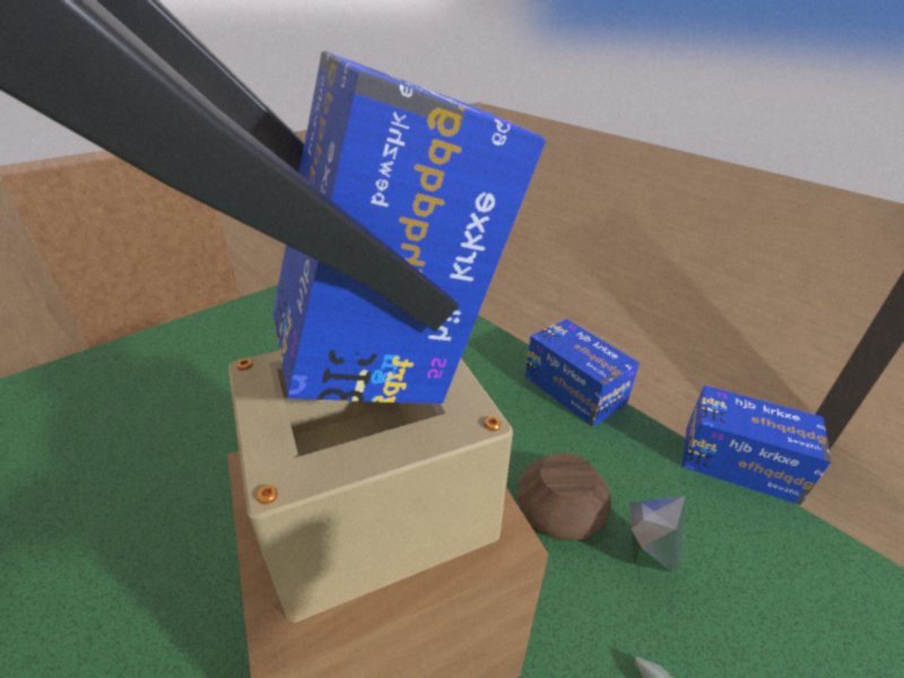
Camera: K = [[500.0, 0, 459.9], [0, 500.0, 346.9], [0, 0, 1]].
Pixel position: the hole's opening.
[352, 386]

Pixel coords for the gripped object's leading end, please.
[354, 358]

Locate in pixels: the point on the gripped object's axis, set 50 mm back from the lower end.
[399, 195]

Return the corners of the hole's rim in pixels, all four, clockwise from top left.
[275, 364], [394, 337], [437, 411], [297, 452]

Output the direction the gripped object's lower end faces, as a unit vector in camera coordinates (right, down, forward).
[-0.32, 0.84, 0.44]

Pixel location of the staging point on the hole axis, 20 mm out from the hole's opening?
[346, 337]

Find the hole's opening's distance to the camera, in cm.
17.1 cm

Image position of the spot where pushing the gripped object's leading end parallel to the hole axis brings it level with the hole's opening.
[360, 404]

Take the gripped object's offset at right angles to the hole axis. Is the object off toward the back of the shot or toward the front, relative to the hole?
Toward the front

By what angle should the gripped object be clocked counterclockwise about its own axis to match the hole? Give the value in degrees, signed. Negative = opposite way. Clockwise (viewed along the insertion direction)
3

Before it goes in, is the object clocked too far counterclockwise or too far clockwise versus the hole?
clockwise

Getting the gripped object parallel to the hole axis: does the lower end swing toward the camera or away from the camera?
away

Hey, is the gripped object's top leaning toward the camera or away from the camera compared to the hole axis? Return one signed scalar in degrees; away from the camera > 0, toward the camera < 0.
4

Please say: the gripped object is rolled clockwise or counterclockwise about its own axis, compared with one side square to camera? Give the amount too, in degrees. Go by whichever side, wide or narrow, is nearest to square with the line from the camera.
counterclockwise, 20°

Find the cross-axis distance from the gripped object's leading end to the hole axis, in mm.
9 mm
